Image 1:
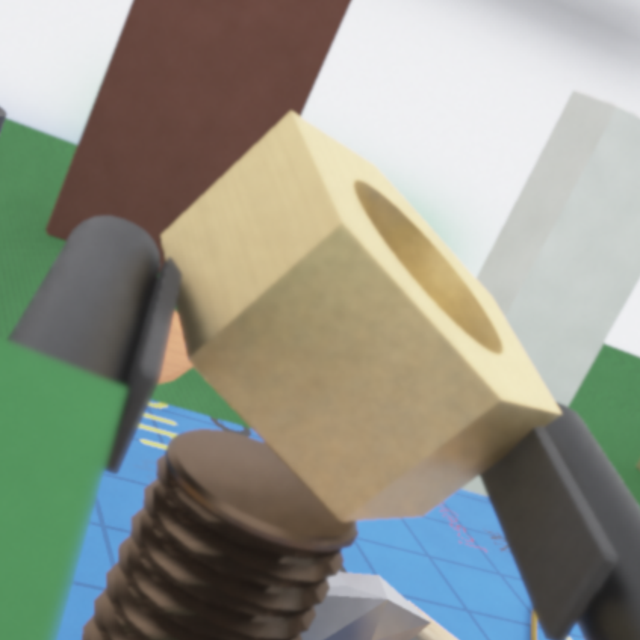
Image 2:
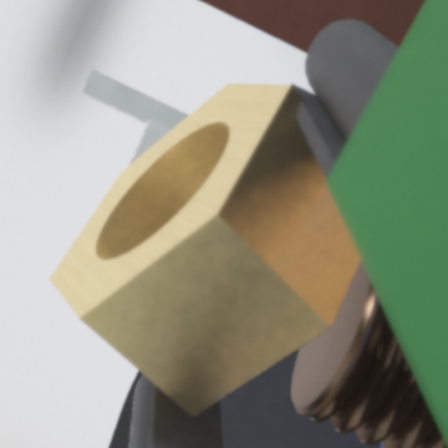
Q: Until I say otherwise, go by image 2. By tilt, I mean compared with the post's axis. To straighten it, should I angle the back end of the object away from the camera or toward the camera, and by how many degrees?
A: Away from the camera, 16 degrees

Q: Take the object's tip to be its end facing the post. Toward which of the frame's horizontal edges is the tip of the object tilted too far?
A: Toward the bottom edge

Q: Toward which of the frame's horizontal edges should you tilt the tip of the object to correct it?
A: Toward the top edge

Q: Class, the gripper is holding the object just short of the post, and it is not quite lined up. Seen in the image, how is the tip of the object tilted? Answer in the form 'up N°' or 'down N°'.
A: down 18°

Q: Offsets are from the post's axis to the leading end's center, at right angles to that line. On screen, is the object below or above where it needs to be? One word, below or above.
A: above

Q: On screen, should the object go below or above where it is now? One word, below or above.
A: below

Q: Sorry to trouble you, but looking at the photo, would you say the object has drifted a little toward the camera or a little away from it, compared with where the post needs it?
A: away

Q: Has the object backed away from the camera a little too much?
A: Yes

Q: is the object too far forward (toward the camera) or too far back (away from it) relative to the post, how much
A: too far back, 6.8 mm
